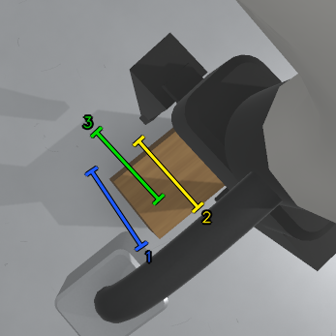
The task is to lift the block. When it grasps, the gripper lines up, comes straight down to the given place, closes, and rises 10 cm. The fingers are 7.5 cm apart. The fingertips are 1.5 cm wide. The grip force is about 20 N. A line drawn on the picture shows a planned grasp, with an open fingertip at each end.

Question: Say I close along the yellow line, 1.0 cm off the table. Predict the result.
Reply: It's held firmly, and lifts cleanly.
